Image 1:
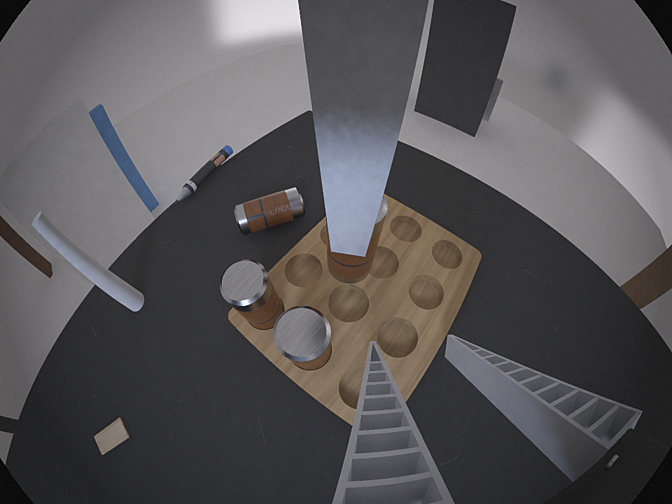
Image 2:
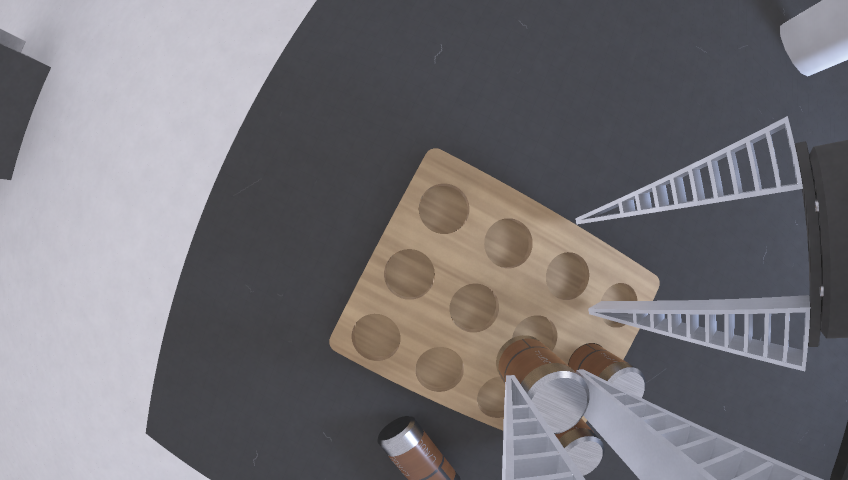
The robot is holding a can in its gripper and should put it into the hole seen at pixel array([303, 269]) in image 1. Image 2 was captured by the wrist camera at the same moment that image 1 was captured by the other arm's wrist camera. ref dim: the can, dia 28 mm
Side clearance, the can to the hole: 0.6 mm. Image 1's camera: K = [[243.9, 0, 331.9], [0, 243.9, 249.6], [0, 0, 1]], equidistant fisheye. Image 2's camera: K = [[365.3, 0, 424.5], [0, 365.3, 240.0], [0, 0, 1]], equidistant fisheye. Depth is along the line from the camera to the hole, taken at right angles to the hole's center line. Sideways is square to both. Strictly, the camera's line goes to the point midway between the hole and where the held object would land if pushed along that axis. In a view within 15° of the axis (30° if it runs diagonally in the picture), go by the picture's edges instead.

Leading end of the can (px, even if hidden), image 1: [349, 265]
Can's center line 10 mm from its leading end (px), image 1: [350, 257]
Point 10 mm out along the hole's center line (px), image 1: [302, 263]
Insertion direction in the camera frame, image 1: [0.00, 0.54, 0.84]
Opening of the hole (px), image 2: [500, 397]
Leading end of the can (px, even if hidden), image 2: [520, 359]
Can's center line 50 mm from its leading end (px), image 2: [551, 396]
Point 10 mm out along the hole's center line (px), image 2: [503, 404]
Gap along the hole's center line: 26.0 mm
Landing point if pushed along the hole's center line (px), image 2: [510, 345]
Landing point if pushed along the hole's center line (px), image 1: [346, 282]
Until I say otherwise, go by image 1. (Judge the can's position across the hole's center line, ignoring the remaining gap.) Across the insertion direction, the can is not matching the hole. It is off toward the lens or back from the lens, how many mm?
Toward the lens, 12.4 mm.
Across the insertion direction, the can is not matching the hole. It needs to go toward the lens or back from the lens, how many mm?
Back from the lens, 12.4 mm.
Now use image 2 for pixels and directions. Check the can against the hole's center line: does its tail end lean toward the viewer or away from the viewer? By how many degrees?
0 degrees
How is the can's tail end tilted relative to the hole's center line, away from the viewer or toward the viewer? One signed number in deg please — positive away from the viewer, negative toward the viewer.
0
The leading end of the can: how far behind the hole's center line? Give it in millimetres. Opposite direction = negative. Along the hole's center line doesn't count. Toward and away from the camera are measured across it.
-26.8
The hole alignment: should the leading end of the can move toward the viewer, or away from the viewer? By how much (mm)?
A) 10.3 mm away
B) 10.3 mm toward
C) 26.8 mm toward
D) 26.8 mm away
D
